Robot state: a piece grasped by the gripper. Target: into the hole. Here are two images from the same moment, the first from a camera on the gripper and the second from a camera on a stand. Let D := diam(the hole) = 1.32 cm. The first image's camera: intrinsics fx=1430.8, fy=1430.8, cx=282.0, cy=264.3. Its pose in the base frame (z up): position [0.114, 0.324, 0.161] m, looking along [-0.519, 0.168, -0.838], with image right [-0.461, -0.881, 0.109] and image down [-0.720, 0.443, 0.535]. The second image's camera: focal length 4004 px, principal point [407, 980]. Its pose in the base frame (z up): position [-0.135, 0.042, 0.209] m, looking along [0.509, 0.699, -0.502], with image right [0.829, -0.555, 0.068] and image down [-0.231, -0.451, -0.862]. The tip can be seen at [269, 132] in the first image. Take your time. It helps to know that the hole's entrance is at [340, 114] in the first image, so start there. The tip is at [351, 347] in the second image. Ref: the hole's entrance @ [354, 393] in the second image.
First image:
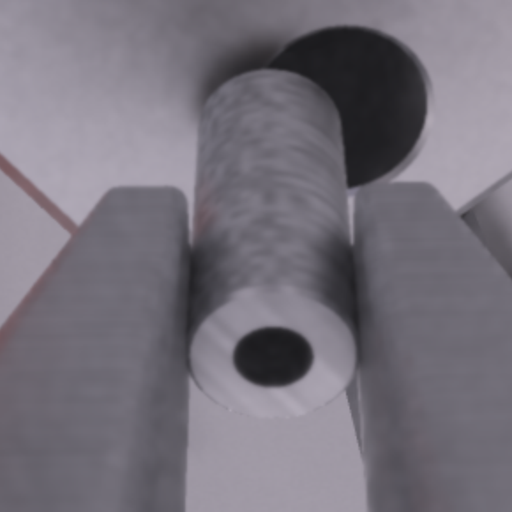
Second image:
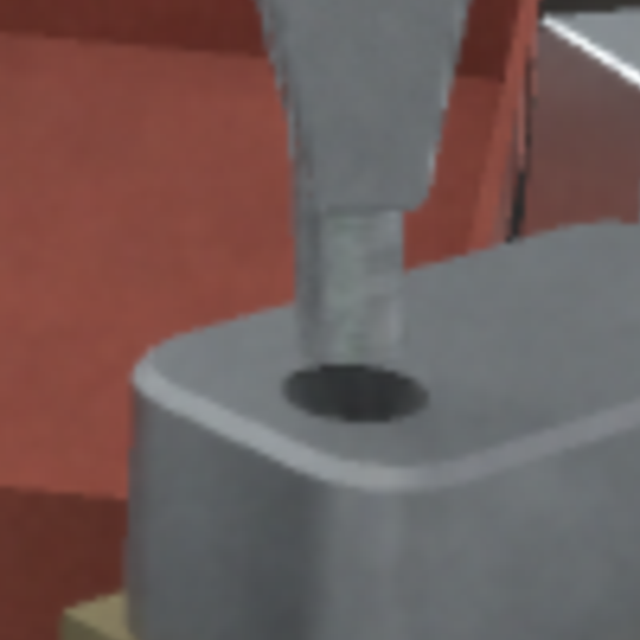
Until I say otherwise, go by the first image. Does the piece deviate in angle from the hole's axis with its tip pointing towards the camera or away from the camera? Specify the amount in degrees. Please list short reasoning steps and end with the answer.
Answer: If it were straight, the piece would be seen about 28° from end-on
It's seen about 32° from end-on
Its tail end leans 32 - 28 = 4° away from the camera, so its tip points towards the camera
Answer: Towards, 4°

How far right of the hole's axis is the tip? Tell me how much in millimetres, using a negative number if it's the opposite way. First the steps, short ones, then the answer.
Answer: Tip at [269, 132], hole at [340, 114]
Gap along the axis ≈ 2.4 mm
Pushed straight in, it lands at [266, 117]
Its miss has a component of 72.0 px left
Scale that way ≈ 13.64 px/mm
Offset = 72.0 / 13.64 = 5.3 mm
Answer: -5.3

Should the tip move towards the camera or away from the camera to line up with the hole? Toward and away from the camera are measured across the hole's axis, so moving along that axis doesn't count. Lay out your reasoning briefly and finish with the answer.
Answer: The first image: tip at [269, 132], hole at [340, 114]
The second image: tip at [351, 347], hole at [354, 393]
Let g be the gap along the axis, d the offset away from the first image's camera, and s the offset to the right in the first image
s ≈ -5.3 mm
In the first image it looks -0.4 mm out along the axis: 0.47 g + 0.88 d + 0.05 s = -0.4
In the second image it looks 4.2 mm out along the axis: 0.93 g - 0.13 d - 0.35 s = 4.2
Solving: g = 2.3 mm, d = -1.4 mm
Answer: Away

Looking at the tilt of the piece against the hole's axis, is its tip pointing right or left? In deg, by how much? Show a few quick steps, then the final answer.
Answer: Tip at [269, 132]
20 mm back along its center line: [272, 308]
If it were straight, that would be at [303, 284]
The difference has a component of 36.7 px left
At about 16.55 px/mm, that's 36.7 / 16.55 = 2.2 mm
Its tail end leans asin(2.2 / 20) = 6° that way, so its tip points right
Answer: Right, 6°

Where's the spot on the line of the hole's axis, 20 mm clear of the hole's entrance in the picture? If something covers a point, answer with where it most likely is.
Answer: [386, 259]

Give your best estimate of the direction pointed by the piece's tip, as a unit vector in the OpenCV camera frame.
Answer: [-0.02, -0.61, 0.79]

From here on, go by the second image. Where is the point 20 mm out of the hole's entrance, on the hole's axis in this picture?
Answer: [367, 188]

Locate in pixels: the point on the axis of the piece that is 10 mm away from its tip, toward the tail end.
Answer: [347, 244]

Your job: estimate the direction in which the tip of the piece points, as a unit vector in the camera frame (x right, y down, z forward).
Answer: [0.03, 0.90, 0.43]

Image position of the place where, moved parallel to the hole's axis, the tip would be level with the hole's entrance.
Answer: [349, 371]

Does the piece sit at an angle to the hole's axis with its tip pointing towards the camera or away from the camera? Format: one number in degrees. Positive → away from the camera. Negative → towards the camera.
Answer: -5

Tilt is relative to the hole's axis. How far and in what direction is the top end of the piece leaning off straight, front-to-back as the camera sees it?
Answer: 5° away from the camera
